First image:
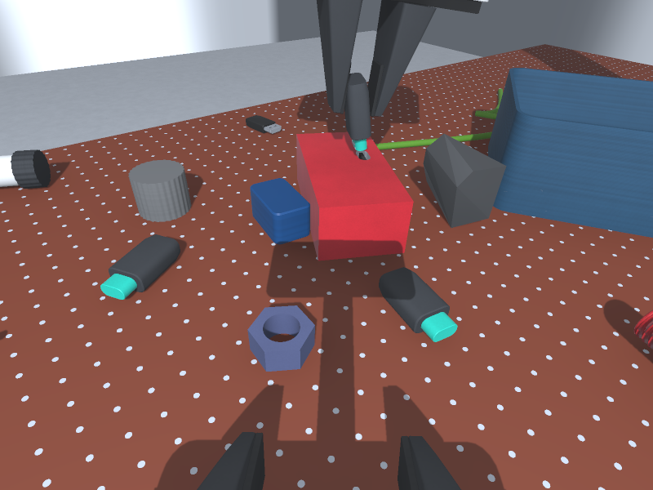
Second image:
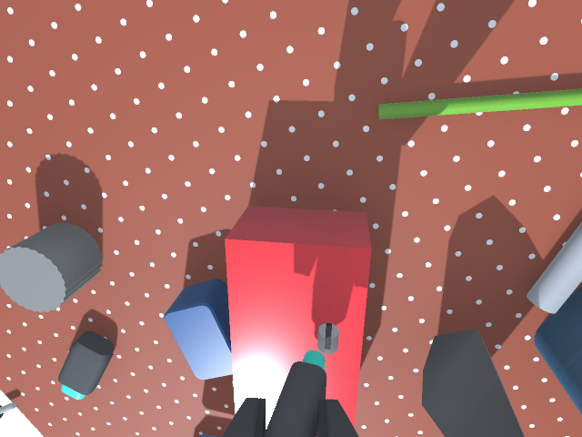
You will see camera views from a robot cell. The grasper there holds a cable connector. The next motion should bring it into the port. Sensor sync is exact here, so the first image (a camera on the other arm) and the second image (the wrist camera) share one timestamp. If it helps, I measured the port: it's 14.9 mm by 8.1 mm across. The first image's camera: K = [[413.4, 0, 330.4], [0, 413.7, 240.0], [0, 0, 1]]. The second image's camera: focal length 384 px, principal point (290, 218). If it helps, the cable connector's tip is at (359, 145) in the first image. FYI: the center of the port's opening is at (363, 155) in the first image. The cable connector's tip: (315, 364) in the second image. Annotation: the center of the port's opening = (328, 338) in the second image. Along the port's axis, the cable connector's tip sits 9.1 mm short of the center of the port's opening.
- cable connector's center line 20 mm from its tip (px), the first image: (357, 116)
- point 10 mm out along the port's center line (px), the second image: (326, 356)
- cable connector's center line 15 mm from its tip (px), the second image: (304, 396)
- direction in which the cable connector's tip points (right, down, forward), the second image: [0.30, -0.41, 0.86]
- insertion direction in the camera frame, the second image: [0.13, -0.36, 0.92]
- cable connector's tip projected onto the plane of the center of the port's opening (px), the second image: (316, 348)
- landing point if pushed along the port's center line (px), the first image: (358, 158)
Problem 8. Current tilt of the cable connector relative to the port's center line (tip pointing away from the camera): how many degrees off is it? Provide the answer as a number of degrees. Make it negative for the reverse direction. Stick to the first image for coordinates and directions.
6
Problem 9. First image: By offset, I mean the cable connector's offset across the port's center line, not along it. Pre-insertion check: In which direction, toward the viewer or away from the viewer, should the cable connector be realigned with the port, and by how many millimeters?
Away from the viewer, 6.0 mm
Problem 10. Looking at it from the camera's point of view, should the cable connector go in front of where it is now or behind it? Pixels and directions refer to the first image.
behind
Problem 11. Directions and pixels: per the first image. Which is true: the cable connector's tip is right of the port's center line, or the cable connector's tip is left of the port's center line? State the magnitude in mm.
2.7 mm left
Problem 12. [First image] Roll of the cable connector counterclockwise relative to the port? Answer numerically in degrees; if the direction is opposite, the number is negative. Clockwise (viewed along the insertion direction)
0
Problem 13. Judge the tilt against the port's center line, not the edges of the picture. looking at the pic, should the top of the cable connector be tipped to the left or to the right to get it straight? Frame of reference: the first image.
right
